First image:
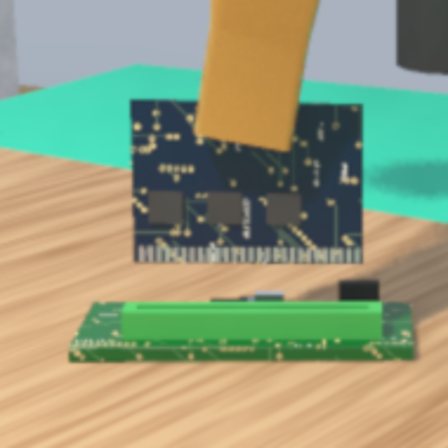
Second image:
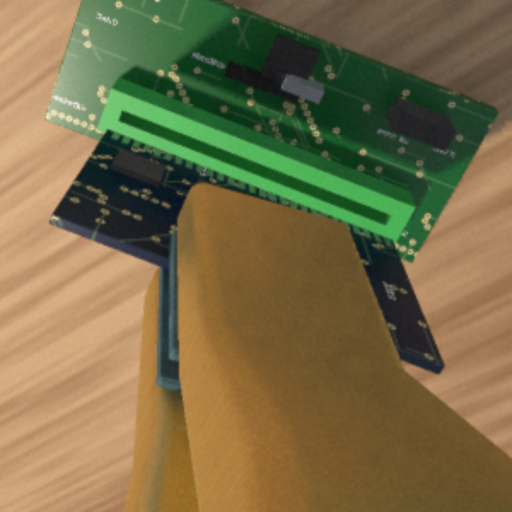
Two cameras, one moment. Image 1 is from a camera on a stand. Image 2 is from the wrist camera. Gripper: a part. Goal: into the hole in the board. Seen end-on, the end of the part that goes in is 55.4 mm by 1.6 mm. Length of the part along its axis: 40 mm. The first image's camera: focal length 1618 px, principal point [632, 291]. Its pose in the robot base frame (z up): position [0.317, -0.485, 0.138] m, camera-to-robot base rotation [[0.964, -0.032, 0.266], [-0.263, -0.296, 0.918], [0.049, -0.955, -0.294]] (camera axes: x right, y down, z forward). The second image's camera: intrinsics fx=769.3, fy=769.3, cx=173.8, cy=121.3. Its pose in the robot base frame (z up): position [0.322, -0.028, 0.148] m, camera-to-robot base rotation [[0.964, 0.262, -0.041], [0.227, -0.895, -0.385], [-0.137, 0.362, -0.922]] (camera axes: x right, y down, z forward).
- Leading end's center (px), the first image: [249, 263]
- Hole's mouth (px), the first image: [254, 306]
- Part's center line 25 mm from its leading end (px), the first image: [248, 162]
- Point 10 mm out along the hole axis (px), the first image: [253, 268]
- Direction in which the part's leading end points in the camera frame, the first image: [-0.04, 0.98, 0.19]
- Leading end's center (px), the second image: [248, 187]
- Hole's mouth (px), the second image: [254, 168]
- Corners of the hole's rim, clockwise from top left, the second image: [122, 110], [391, 215], [385, 225], [118, 121]
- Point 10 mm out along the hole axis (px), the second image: [252, 190]
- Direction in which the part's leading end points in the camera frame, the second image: [0.10, -0.27, 0.96]
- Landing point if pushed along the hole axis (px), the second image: [251, 162]
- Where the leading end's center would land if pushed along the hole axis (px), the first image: [250, 305]

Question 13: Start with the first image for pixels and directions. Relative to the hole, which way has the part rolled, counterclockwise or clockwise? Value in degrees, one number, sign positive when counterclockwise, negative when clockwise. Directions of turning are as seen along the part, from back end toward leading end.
0

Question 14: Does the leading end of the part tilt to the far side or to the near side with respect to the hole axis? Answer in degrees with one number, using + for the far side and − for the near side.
-6

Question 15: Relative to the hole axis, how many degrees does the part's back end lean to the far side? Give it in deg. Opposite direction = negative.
6

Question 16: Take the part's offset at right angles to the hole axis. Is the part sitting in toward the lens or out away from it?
out

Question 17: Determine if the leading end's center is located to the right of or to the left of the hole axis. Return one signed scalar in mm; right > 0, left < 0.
-0.9
